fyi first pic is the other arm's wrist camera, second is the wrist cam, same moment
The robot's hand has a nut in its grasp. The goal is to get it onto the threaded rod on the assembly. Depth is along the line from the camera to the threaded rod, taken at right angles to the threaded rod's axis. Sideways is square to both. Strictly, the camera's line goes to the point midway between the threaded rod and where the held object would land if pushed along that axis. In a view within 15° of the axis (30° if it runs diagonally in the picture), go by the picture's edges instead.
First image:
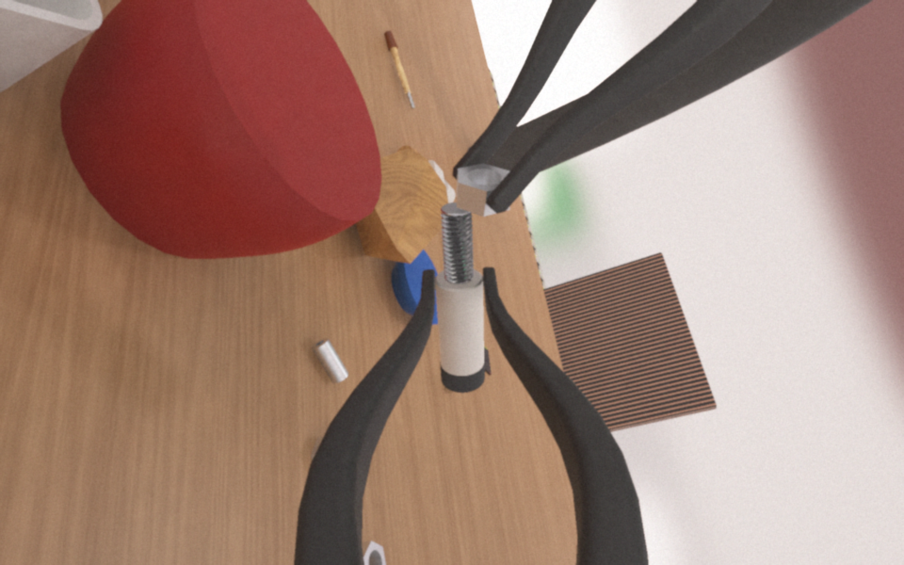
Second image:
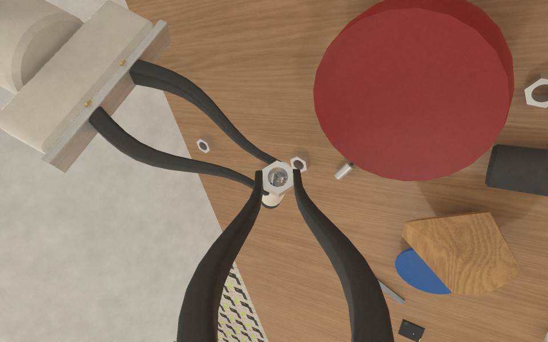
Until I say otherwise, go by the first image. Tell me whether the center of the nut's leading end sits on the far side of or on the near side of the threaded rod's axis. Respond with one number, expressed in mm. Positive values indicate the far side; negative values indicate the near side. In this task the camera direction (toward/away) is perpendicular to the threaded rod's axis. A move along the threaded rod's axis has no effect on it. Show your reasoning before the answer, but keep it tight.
The first image: leading end at (482, 201), threaded rod at (456, 207)
The second image: leading end at (278, 181), threaded rod at (283, 169)
Let g be the gap along the axis, d the offset away from the first image's camera, and s the offset to the right in the first image
s ≈ 8.1 mm
In the first image it looks 1.5 mm out along the axis: 0.92 g + 0.4 d - 0.01 s = 1.5
In the second image it looks 0.0 mm across the axis (right is positive): 1.0 d - 0.09 s = 0.0
Solving: g = 1.4 mm, d = 0.7 mm
Answer: 0.7
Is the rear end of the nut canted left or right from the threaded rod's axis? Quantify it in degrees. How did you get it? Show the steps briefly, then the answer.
Leading end at (482, 201)
10 mm back along its center line: (485, 172)
If it were straight, that would be at (481, 170)
The difference has a component of 3.4 px right
At about 3.37 px/mm, that's 3.4 / 3.37 = 1.0 mm
Its rear end leans asin(1.0 / 10) = 6° that way, so its leading end points left
Answer: right, 6 deg
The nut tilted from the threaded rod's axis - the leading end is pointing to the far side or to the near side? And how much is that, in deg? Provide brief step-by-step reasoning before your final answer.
Leading end at (482, 201)
10 mm back along its center line: (485, 172)
If it were straight, that would be at (481, 170)
The difference has a component of 1.2 px to the near side
At about 1.16 px/mm, that's 1.2 / 1.16 = 1.0 mm
Its rear end leans asin(1.0 / 10) = 6° that way, so its leading end points to the far side
Answer: far side, 6 deg
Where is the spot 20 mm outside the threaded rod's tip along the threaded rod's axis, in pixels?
(453, 143)
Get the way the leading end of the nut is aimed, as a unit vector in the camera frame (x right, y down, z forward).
[-0.06, 0.80, 0.60]
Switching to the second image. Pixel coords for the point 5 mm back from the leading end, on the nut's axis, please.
(277, 178)
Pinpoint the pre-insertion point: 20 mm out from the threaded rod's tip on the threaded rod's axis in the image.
(289, 156)
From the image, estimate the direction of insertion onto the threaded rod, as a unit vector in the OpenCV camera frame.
[-0.12, 0.31, 0.94]
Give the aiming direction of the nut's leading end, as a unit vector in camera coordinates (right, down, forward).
[0.02, 0.28, 0.96]
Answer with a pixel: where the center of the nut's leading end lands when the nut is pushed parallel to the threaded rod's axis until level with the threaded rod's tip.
(277, 181)
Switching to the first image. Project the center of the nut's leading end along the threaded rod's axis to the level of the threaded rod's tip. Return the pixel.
(482, 206)
